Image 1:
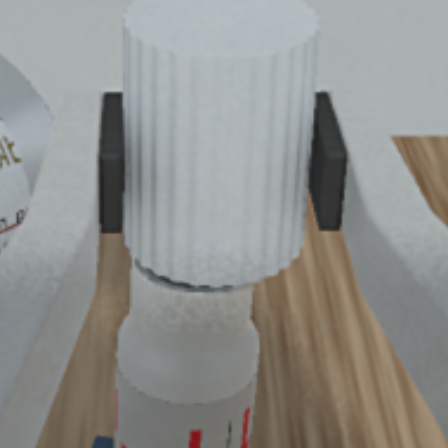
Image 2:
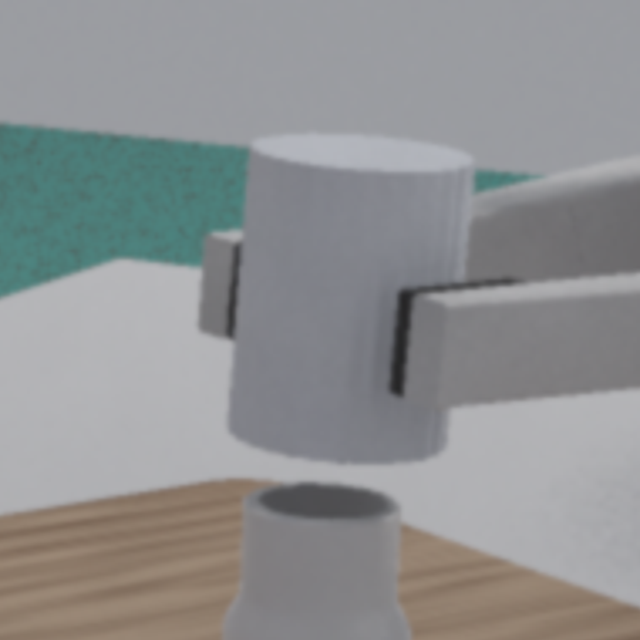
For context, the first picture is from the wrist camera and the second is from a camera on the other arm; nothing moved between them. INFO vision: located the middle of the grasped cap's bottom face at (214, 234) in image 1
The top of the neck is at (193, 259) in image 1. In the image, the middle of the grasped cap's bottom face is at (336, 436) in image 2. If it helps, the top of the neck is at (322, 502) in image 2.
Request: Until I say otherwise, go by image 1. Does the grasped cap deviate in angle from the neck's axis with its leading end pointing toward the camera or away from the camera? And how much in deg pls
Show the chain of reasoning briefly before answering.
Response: If it were straight, the grasped cap would be seen about 58° from end-on
It's seen about 56° from end-on
Its tail end leans 58 - 56 = 2° toward the camera, so its leading end points away from the camera
Answer: away, 2°

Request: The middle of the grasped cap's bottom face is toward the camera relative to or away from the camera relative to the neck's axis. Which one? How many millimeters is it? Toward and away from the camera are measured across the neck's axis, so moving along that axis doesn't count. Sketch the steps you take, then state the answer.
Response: Image 1: leading end at (214, 234), neck at (193, 259)
Image 2: leading end at (336, 436), neck at (322, 502)
Let g be the gap along the axis, d the offset away from image 1's camera, and s the offset to the right in image 1
s ≈ 2.3 mm
In image 1 it looks 3.2 mm out along the axis: 0.83 g + 0.55 d - 0.01 s = 3.2
In image 2 it looks 6.6 mm out along the axis: 0.96 g - 0.16 d + 0.21 s = 6.6
Solving: g = 5.9 mm, d = -3.0 mm
Answer: toward, 3.0 mm

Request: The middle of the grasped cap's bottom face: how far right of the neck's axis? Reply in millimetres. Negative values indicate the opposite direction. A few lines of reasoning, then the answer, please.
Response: Leading end at (214, 234), neck at (193, 259)
Gap along the axis ≈ 5.8 mm
Pushed straight on, it lands at (211, 273)
Its miss has a component of 18.4 px right
Scale that way ≈ 8.11 px/mm
Offset = 18.4 / 8.11 = 2.3 mm
Answer: 2.3

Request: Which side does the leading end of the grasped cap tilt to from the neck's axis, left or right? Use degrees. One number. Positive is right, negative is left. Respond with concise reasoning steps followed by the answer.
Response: Leading end at (214, 234)
20 mm back along its center line: (219, 86)
If it were straight, that would be at (224, 84)
The difference has a component of 4.8 px left
At about 8.9 px/mm, that's 4.8 / 8.9 = 0.5 mm
Its tail end leans asin(0.5 / 20) = 1° that way, so its leading end points right
Answer: 1

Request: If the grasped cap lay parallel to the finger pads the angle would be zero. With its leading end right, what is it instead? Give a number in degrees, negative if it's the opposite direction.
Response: 0
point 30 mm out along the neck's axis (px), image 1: (206, 39)
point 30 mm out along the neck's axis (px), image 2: (336, 201)
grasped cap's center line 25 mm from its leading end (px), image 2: (358, 187)
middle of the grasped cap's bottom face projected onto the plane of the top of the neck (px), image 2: (333, 492)
